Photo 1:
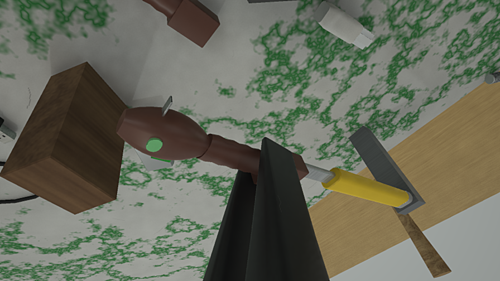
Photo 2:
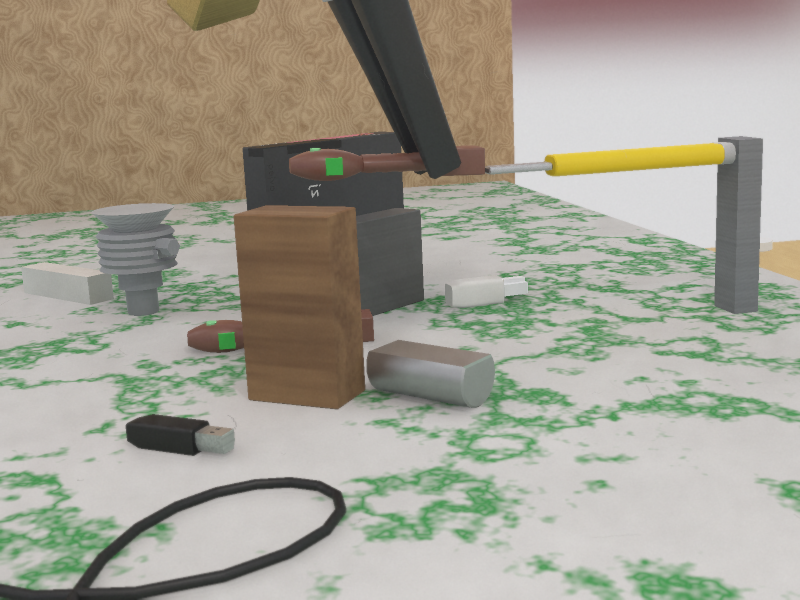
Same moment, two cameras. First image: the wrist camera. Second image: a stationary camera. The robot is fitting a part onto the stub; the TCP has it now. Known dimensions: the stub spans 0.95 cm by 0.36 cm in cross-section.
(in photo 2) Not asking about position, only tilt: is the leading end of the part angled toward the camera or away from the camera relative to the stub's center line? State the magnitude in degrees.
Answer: Toward, 3°
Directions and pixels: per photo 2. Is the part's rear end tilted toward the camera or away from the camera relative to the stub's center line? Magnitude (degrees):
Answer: Away, 3°
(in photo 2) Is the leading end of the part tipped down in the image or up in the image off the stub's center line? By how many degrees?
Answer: Down, 2°
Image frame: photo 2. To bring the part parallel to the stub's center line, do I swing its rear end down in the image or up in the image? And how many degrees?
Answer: Down, 2°
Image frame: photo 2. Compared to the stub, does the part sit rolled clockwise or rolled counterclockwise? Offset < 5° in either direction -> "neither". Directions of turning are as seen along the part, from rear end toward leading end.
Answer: neither
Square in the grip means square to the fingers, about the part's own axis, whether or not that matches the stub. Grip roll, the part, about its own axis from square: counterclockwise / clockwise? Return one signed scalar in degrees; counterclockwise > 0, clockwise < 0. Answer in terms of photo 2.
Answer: 0
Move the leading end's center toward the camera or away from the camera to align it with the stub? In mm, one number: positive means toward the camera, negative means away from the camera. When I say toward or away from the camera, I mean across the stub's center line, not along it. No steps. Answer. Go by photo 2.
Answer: -0.7
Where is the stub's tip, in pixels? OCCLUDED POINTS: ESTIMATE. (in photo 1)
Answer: [294, 167]
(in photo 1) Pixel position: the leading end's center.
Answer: [293, 173]
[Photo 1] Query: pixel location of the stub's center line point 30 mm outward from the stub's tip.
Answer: [253, 154]
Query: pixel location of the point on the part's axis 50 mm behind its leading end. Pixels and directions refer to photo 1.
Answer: [218, 150]
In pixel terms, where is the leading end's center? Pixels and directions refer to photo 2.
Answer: [479, 159]
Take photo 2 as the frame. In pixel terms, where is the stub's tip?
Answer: [486, 170]
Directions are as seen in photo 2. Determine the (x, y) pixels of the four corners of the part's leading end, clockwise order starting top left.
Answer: [474, 145], [485, 147], [485, 174], [474, 171]
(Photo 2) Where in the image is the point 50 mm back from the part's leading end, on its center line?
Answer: [377, 163]
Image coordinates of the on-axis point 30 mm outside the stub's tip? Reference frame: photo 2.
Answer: [426, 174]
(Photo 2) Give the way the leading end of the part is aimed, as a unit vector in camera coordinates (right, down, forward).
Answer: [0.98, -0.06, 0.19]
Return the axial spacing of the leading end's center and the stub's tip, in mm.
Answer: 3.1 mm
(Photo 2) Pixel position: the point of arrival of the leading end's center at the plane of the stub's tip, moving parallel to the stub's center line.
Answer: [485, 159]
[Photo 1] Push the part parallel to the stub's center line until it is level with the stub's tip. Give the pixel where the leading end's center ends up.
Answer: [297, 174]
